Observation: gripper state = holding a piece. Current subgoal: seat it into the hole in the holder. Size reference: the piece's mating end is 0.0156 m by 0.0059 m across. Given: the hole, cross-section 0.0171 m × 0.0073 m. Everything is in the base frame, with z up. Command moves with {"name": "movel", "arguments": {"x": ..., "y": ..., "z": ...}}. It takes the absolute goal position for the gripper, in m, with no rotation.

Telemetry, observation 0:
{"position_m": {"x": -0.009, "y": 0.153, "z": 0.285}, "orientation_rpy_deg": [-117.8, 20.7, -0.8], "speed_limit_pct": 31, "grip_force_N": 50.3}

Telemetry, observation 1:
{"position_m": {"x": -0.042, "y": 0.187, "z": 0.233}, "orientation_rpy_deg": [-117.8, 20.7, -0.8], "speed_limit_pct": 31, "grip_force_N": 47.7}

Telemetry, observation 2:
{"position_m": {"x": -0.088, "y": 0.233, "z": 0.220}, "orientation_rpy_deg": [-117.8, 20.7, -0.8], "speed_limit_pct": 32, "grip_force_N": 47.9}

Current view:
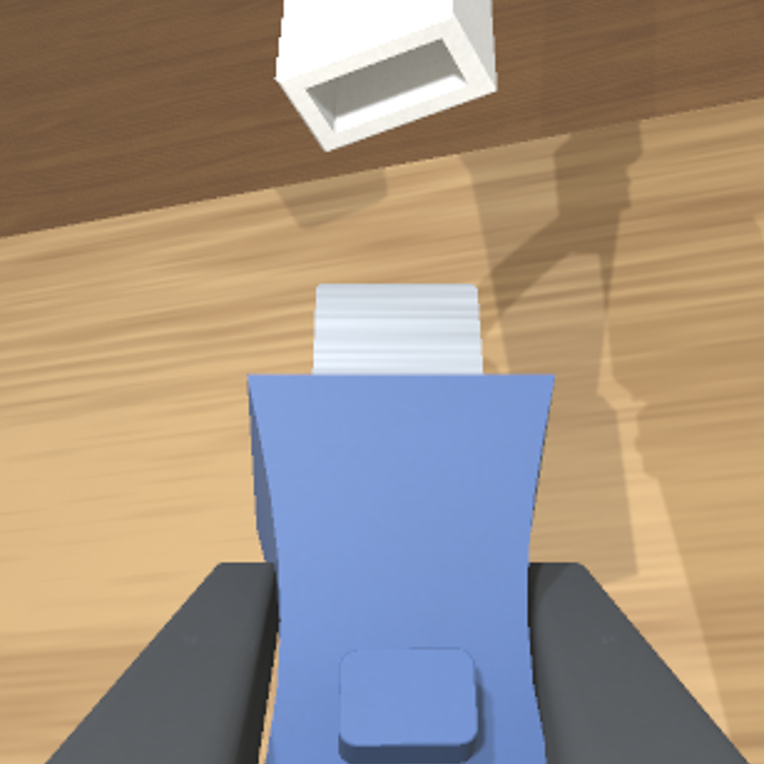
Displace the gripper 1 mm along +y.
{"name": "movel", "arguments": {"x": -0.088, "y": 0.234, "z": 0.220}}
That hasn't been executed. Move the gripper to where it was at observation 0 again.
{"name": "movel", "arguments": {"x": -0.009, "y": 0.153, "z": 0.285}}
